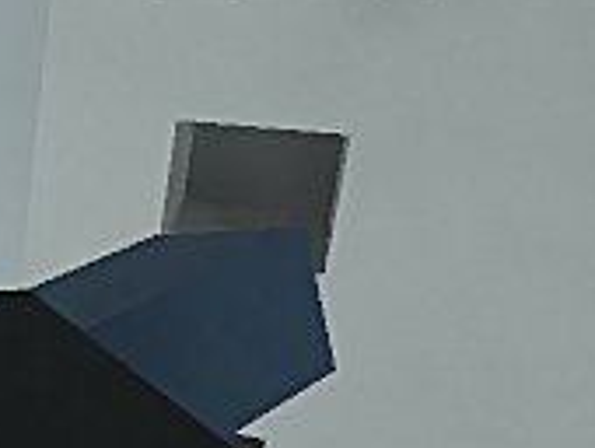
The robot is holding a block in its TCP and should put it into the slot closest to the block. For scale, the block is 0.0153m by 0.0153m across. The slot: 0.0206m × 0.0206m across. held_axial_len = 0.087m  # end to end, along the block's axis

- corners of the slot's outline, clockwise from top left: [176, 119], [351, 134], [324, 275], [157, 250]
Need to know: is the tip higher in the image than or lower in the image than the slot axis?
higher
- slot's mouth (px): [248, 196]
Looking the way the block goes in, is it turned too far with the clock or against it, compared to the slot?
Against it
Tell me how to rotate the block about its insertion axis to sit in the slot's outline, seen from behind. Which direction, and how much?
Clockwise, 19 degrees
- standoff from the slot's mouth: 48 mm
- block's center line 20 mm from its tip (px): [142, 348]
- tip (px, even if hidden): [244, 296]
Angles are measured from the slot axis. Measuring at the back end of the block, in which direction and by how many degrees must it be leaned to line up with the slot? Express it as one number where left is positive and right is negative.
-21°
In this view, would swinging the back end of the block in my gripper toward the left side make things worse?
Yes
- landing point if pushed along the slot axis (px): [273, 187]
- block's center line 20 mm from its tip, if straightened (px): [227, 364]
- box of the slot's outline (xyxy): [157, 119, 351, 275]
